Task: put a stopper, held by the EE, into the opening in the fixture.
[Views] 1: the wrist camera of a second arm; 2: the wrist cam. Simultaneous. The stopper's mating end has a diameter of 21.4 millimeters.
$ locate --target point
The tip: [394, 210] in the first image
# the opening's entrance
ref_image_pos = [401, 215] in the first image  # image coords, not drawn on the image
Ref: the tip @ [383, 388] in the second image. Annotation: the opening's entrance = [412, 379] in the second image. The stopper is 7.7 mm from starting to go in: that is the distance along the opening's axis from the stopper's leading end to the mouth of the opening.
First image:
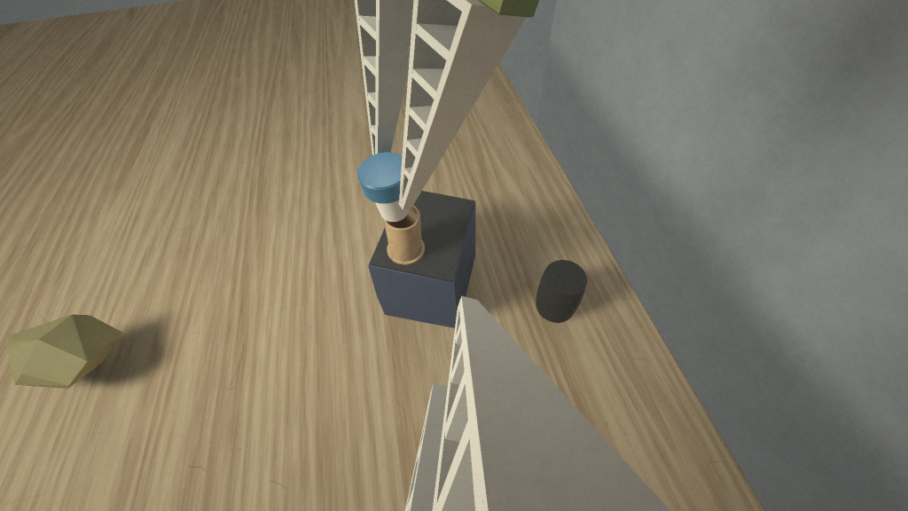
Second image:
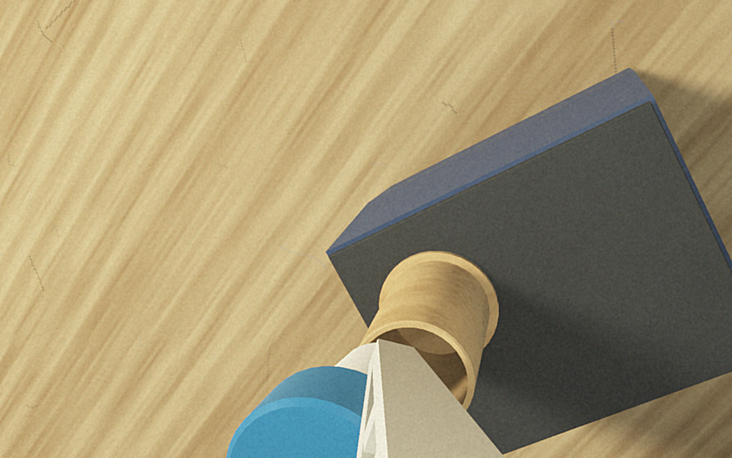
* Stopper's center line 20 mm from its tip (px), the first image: [388, 189]
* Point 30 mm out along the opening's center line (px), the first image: [397, 183]
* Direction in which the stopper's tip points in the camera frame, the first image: [0.05, 0.54, 0.84]
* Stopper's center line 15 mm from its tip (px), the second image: [359, 424]
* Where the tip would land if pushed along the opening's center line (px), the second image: [390, 371]
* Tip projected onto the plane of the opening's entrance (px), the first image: [395, 218]
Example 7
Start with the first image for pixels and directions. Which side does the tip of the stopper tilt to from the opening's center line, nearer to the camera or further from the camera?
Further
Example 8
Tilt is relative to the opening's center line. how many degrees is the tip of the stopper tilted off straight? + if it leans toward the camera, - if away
-1.6°
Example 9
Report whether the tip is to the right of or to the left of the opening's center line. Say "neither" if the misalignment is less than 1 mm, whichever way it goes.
Left
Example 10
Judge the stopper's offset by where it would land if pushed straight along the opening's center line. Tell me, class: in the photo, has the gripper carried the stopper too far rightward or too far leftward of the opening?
It has carried it too far leftward.
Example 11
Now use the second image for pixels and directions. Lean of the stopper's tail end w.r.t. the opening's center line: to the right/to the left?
Left
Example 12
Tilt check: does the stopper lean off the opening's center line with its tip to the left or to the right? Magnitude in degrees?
5.2 deg right
